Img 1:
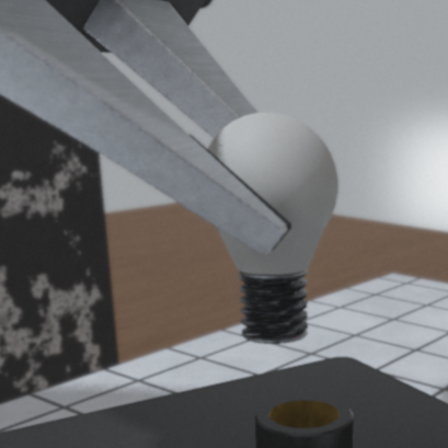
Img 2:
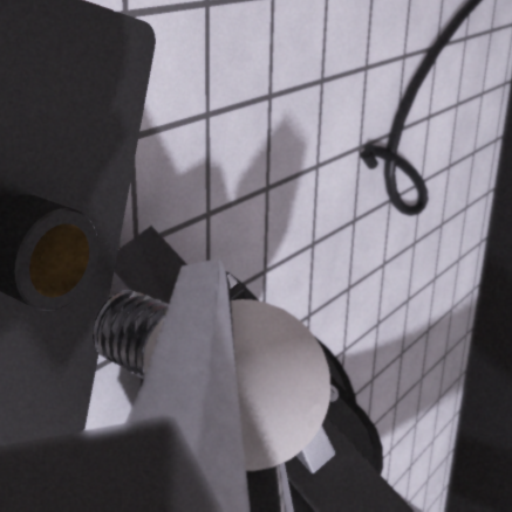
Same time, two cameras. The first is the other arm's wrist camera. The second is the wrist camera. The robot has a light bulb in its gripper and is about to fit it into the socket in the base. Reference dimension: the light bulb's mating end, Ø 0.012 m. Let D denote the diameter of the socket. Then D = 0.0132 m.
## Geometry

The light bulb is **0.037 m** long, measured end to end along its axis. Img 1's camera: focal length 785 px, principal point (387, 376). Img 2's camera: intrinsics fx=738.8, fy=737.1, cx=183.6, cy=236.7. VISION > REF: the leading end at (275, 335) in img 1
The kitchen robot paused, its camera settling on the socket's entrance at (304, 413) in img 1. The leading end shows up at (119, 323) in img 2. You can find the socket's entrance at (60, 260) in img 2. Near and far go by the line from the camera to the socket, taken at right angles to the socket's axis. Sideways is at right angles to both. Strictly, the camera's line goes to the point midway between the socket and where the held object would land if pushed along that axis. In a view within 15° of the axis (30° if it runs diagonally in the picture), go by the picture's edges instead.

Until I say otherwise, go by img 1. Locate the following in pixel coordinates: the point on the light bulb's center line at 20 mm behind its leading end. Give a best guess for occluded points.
(271, 220)
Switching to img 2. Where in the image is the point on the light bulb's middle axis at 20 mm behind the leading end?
(212, 367)
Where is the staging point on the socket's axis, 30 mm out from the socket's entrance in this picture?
(192, 315)
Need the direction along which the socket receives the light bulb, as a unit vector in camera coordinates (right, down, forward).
[-0.75, -0.25, 0.61]
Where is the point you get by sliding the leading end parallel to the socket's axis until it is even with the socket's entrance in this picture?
(53, 293)
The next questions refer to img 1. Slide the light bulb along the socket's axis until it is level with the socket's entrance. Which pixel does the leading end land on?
(276, 420)
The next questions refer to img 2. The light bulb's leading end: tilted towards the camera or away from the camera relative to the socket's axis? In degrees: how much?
3° away
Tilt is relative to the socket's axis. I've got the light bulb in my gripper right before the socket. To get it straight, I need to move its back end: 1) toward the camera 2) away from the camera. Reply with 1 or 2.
2
